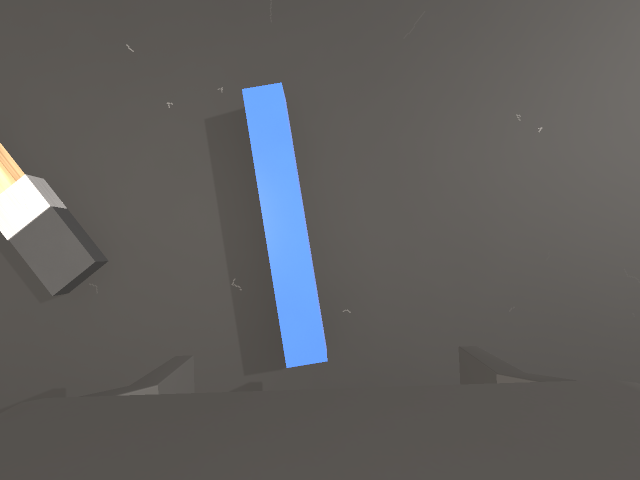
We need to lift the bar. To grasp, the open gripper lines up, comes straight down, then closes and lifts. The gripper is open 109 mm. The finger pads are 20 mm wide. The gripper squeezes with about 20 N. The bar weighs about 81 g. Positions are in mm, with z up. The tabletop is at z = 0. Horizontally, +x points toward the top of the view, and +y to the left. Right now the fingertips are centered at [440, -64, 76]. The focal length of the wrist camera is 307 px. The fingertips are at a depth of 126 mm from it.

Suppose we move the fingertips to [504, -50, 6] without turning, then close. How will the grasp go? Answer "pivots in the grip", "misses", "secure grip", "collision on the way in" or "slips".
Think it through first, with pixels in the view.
Open fingertips: [218, 234] and [387, 228]
Their height above the table: 6 mm
Way in: clear.
The fingers overlap it by 16 mm from their tips.
Width at the pads: 25 mm
Once gripped, the pads press on it head-on.
Weight: about 81 g
Center of mass: [286, 224], 4 mm horizontally from the middle of where it's gripped
The pads can hold that.
Answer: secure grip

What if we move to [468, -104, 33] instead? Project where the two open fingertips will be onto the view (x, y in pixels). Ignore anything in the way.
[299, 295] and [497, 288]

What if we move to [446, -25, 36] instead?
[153, 338] and [354, 331]

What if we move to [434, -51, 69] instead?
[171, 388] and [422, 379]

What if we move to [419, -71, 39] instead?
[235, 391] and [442, 384]

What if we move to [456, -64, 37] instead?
[224, 318] and [426, 311]

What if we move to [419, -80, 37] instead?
[254, 389] and [458, 382]

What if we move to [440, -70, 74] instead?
[212, 377] and [473, 369]

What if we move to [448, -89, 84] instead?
[250, 368] and [534, 358]
